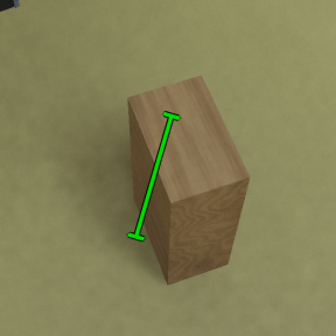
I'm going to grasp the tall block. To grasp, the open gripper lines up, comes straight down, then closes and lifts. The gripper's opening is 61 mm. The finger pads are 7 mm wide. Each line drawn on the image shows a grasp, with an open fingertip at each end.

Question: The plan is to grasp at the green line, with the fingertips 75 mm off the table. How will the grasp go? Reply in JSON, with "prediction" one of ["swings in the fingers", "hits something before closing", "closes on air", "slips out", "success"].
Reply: {"prediction": "hits something before closing"}
